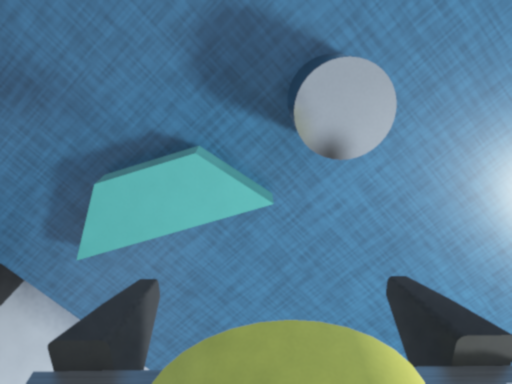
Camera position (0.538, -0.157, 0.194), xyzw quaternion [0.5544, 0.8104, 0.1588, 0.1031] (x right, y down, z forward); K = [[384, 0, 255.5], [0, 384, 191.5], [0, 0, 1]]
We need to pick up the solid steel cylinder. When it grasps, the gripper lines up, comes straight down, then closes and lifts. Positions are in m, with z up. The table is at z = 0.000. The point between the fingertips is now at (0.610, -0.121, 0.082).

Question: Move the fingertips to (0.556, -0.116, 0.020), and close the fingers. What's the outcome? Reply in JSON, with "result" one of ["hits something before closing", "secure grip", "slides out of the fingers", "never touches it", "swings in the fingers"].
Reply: {"result": "secure grip"}

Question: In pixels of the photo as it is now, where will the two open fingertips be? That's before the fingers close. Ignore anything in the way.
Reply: (234, 114) and (409, 113)

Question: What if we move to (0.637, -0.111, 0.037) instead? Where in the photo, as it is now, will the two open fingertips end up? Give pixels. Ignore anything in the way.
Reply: (186, 281) and (349, 279)
